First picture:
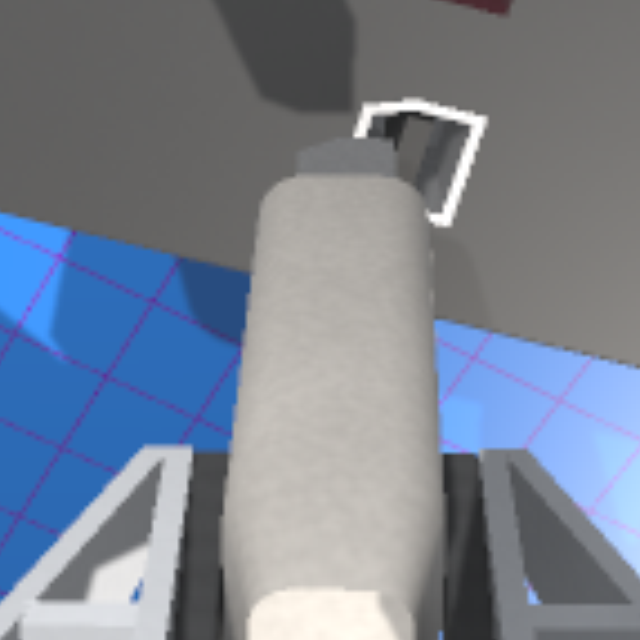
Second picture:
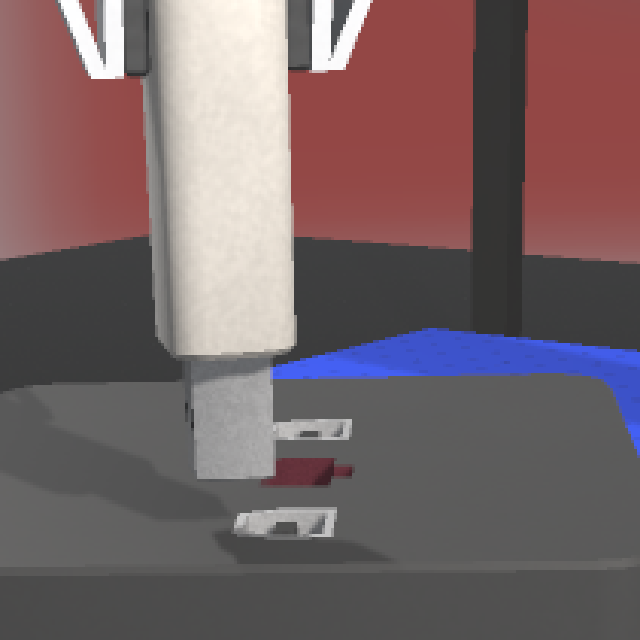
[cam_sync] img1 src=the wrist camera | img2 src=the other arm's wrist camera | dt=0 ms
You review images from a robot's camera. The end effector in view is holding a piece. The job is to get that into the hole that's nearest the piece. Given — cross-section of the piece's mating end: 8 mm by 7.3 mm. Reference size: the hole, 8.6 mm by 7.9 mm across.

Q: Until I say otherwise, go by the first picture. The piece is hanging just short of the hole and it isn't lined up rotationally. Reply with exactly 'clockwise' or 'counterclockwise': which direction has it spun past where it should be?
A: counterclockwise
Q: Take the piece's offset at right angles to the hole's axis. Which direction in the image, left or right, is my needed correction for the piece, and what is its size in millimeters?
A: Right, 5.0 mm
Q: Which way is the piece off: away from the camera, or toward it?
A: toward
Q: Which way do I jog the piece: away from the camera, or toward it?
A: away
